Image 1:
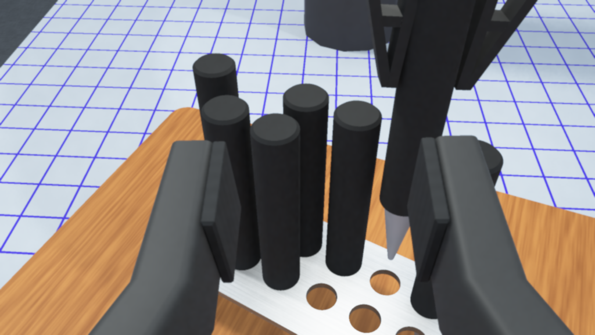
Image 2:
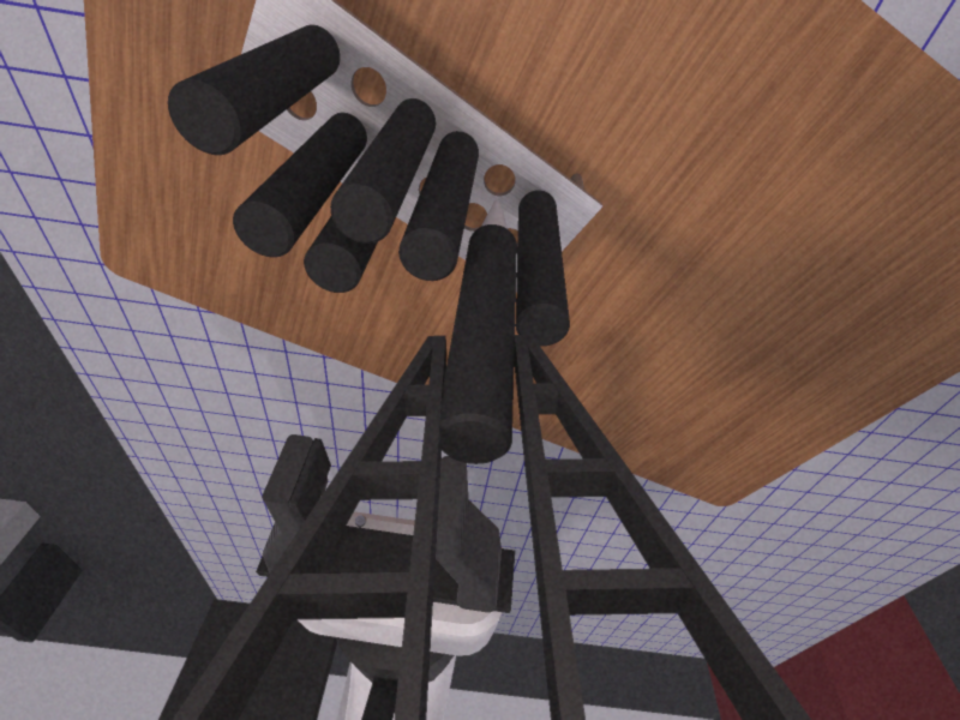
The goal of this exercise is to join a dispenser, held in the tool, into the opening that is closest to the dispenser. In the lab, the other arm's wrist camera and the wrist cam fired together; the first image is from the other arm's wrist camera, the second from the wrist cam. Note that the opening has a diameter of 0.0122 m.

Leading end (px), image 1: [390, 257]
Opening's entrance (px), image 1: [385, 282]
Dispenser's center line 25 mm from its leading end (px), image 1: [399, 212]
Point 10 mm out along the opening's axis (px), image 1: [388, 267]
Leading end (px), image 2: [497, 203]
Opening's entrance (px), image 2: [499, 180]
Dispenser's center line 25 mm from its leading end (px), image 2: [493, 236]
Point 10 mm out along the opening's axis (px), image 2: [498, 191]
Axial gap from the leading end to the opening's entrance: 17.6 mm
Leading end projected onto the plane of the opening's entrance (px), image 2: [499, 183]
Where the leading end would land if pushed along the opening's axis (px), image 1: [385, 284]

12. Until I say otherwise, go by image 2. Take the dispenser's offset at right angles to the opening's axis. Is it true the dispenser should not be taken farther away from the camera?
Yes

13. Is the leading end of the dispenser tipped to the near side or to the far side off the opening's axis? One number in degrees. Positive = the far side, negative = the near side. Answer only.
0
